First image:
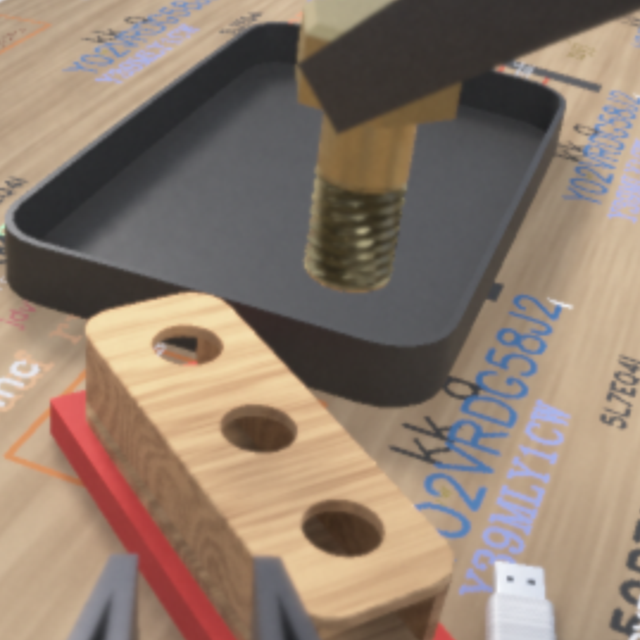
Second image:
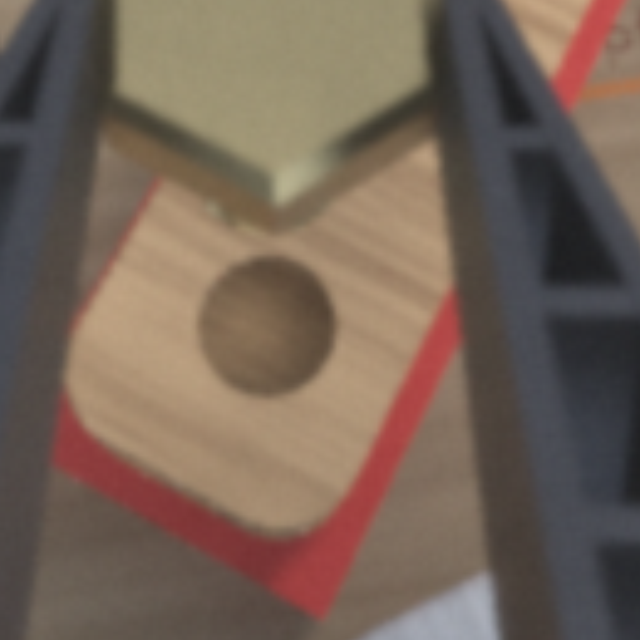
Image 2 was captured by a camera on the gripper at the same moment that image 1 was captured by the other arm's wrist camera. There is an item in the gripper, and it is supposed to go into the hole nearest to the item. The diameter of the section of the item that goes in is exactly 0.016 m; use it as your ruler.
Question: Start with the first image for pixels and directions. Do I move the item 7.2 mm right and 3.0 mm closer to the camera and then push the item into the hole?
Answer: Yes. It's already straight, so go ahead.
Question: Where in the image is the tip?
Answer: [347, 270]
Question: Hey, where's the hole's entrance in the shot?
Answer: [342, 527]
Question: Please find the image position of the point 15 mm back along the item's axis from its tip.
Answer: [358, 196]
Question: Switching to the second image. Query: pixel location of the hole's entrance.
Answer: [267, 325]
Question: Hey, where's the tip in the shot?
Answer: [267, 156]
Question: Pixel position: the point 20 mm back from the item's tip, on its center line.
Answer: [268, 101]
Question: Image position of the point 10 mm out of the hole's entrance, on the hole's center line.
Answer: [267, 313]
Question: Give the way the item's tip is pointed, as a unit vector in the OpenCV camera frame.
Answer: [-0.02, 0.38, 0.92]
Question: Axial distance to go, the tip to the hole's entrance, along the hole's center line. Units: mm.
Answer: 57.5 mm
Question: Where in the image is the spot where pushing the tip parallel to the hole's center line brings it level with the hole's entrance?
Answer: [266, 262]
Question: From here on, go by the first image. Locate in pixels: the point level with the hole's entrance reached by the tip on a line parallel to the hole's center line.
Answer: [310, 512]
